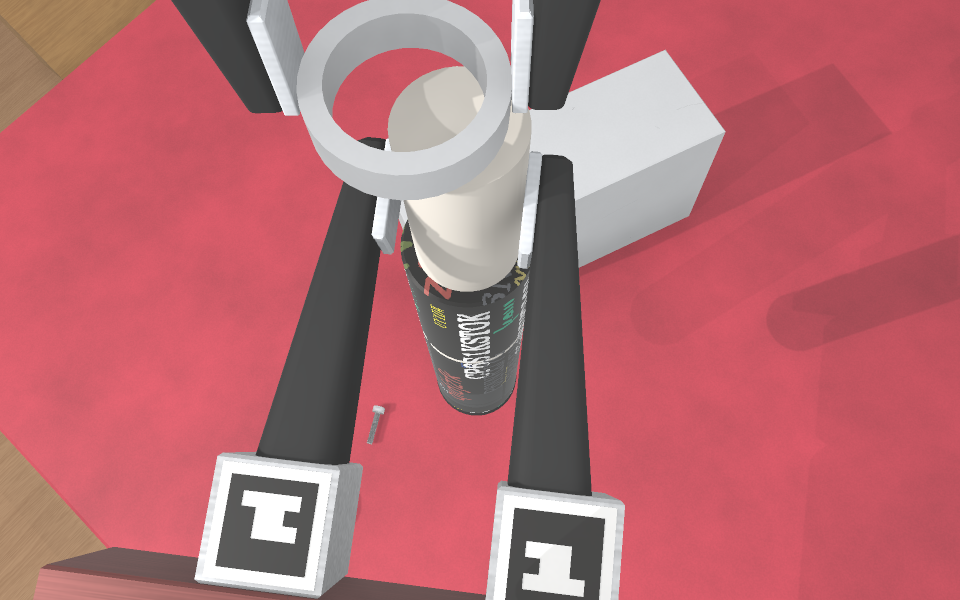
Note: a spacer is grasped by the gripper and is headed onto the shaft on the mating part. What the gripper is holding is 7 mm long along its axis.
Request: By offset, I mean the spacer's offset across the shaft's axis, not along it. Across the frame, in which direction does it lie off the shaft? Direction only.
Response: left

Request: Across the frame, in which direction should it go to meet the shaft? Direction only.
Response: right

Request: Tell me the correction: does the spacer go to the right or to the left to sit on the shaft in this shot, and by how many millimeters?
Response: To the right, 7 millimeters

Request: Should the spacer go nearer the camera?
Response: Yes

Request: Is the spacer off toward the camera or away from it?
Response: away
